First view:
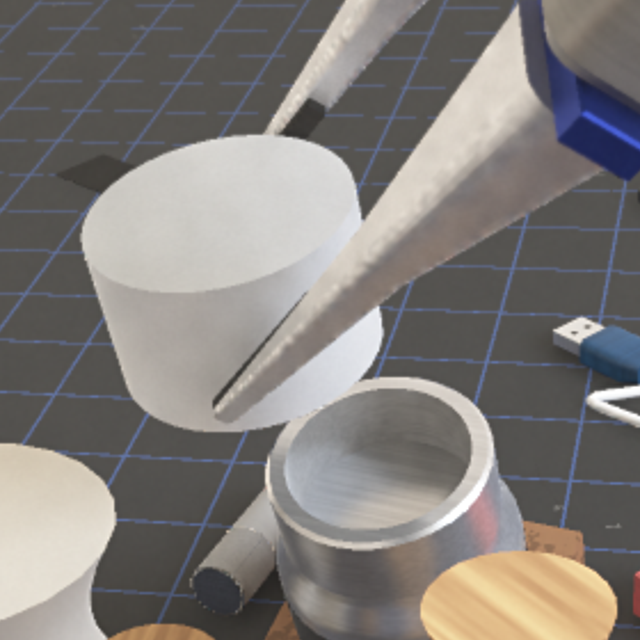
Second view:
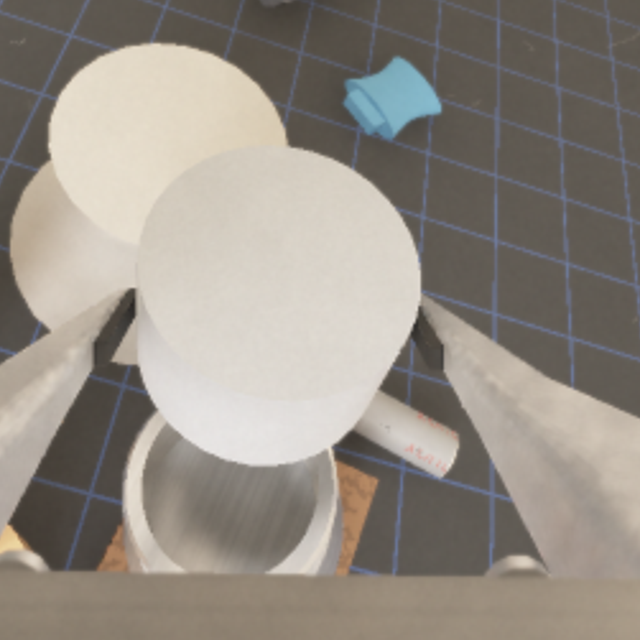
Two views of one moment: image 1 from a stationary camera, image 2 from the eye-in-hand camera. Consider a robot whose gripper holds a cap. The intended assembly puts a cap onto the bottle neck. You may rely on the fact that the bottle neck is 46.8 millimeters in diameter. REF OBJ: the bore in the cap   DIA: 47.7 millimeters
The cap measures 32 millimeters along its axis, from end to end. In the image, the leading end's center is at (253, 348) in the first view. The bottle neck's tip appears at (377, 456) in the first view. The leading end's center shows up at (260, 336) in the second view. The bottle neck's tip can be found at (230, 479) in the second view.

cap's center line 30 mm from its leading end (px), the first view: (219, 217)
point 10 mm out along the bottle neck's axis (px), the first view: (369, 422)
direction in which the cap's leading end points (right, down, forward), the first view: [0.16, 0.71, 0.68]
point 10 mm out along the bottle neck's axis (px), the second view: (228, 464)
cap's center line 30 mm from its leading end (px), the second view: (279, 262)
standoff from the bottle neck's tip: 2.80 cm
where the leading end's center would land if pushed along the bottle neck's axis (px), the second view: (260, 390)
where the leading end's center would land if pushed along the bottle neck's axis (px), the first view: (283, 446)
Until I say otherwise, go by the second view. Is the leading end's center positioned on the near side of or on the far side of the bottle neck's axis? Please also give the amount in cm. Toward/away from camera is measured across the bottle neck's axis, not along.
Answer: far side, 1.90 cm
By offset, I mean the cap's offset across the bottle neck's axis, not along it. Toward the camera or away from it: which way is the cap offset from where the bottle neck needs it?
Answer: Away
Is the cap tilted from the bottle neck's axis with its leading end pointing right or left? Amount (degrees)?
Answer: left, 7°
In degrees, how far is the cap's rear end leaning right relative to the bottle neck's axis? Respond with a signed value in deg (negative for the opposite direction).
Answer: 7
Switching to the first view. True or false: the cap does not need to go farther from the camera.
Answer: True
